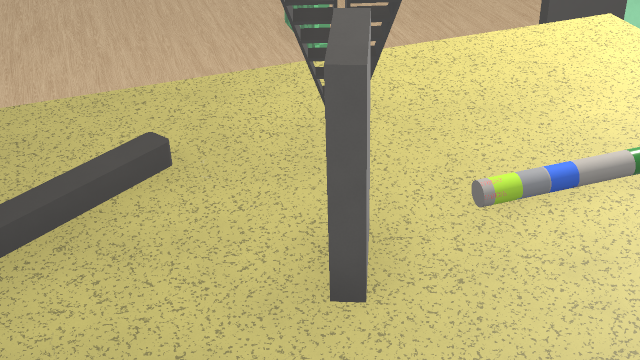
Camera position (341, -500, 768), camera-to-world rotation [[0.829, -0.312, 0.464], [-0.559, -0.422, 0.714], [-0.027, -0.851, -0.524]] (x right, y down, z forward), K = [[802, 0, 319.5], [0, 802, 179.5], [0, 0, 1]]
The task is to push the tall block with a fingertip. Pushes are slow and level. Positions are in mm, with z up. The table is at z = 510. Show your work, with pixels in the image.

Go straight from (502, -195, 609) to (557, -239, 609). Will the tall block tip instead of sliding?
Center of mass: (350, 156)
Path: (249, 87) to (402, 88)
The push is 99 mm up, and the edge of the base is 9 mm past the center of mass.
Tipping takes table friction over about 0.1, and most tables have more.
Answer: Yes.
